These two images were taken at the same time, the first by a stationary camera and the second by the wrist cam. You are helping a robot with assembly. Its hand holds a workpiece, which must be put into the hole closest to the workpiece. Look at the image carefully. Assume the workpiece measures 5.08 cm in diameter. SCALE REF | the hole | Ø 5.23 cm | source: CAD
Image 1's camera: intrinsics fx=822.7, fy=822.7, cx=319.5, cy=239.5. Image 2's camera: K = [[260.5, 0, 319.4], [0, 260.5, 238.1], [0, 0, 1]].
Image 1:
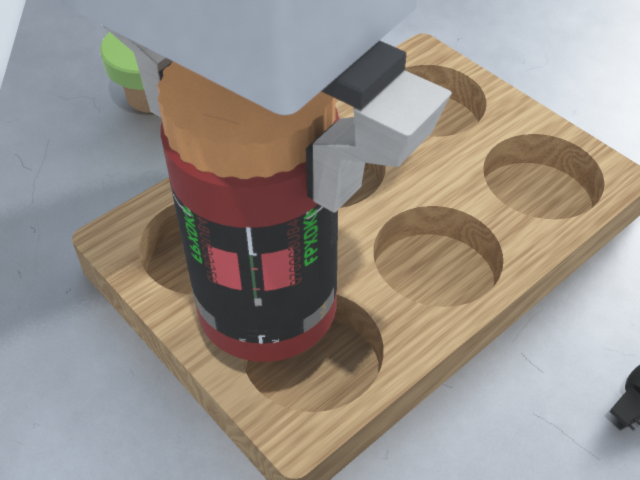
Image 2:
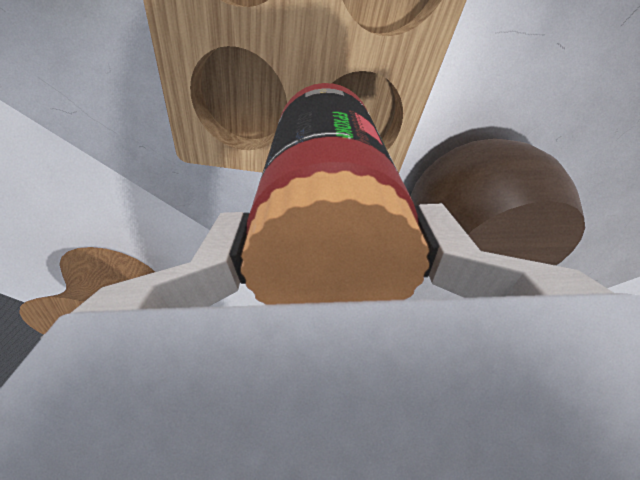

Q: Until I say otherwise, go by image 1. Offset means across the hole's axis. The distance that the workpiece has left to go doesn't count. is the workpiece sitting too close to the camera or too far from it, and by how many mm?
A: too far from the camera, 12.0 mm
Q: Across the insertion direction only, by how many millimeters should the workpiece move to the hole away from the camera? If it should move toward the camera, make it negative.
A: -12.0 mm
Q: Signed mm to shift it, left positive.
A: -15.9 mm
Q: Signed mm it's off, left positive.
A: 15.9 mm
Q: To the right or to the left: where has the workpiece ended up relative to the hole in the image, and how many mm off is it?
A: To the left, 15.9 mm
